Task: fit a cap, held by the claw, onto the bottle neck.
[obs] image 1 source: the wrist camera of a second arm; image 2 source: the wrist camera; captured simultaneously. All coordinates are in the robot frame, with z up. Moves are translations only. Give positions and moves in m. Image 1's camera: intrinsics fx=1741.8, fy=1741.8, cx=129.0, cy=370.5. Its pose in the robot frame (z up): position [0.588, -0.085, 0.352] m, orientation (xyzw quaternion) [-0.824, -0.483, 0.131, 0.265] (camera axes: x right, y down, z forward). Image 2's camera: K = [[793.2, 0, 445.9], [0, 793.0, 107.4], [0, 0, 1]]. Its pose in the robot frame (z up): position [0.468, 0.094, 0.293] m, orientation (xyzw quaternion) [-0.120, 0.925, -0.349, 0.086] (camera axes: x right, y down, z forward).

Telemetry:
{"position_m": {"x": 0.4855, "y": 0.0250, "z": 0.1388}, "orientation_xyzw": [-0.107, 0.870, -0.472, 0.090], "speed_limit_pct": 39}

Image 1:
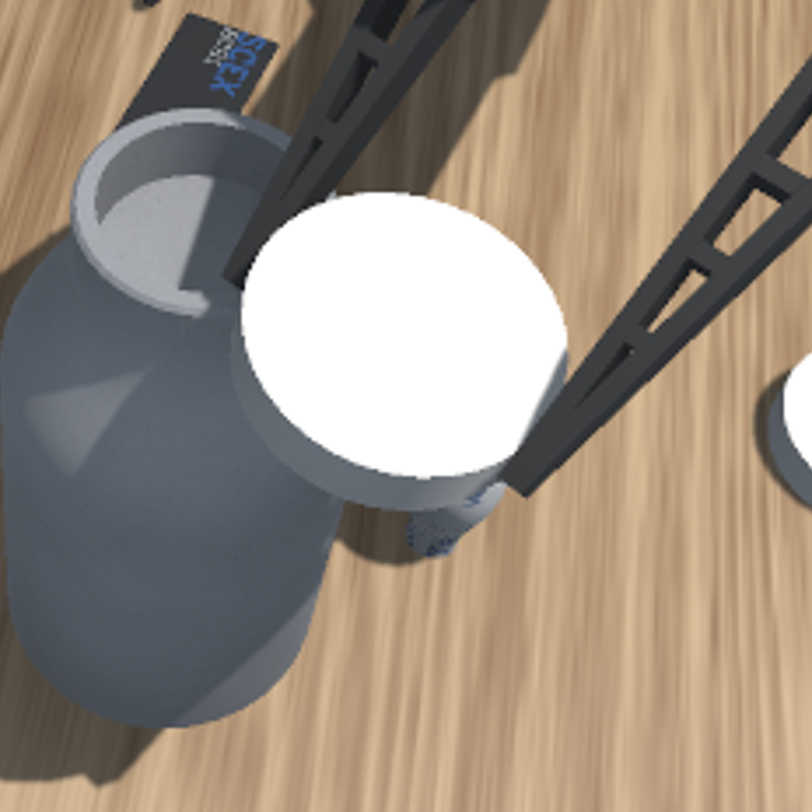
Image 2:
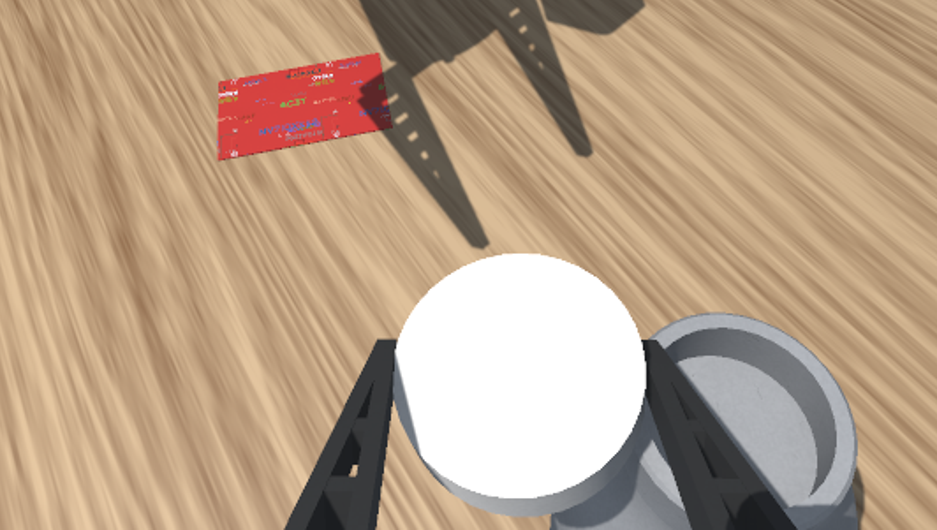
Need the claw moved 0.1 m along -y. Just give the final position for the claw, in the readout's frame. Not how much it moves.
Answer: {"x": 0.4855, "y": -0.0750, "z": 0.1388}
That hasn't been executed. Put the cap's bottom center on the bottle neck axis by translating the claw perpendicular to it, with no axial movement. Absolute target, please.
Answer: {"x": 0.4437, "y": 0.0184, "z": 0.1388}
